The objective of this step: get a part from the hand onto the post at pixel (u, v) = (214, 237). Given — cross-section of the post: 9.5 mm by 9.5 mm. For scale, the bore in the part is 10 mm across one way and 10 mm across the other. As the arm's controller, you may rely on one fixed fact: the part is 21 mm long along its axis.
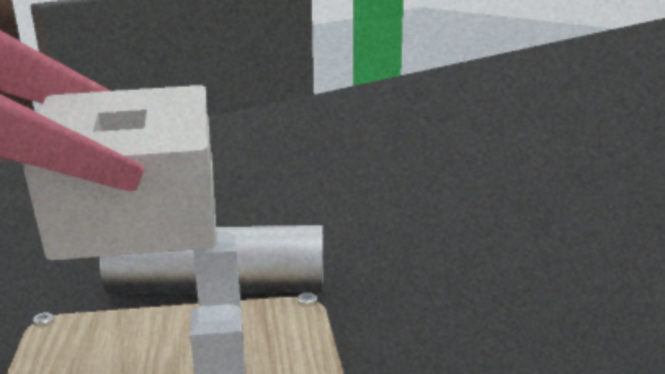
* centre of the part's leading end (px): (136, 214)
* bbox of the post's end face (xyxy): [200, 231, 228, 243]
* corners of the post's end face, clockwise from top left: (200, 233), (227, 231), (228, 241), (200, 243)
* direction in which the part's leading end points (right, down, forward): [0.04, 0.79, 0.62]
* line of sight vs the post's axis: 68°
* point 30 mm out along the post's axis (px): (201, 101)
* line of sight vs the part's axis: 63°
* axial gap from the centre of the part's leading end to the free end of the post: 8 mm
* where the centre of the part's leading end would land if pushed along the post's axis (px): (141, 249)
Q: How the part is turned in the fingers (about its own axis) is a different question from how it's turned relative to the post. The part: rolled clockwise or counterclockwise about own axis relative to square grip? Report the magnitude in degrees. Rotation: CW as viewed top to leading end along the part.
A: 0°
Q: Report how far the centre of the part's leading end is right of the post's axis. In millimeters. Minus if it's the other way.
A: -16
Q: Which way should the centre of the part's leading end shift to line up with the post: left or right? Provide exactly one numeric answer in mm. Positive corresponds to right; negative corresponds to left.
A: 16
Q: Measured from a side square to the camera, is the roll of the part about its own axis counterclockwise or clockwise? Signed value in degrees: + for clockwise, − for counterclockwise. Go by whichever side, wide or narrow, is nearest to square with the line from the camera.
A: 7
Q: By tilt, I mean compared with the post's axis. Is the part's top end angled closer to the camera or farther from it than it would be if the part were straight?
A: It's angled closer to the camera.
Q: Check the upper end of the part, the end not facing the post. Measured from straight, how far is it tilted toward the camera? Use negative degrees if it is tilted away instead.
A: 7°
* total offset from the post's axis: 17 mm
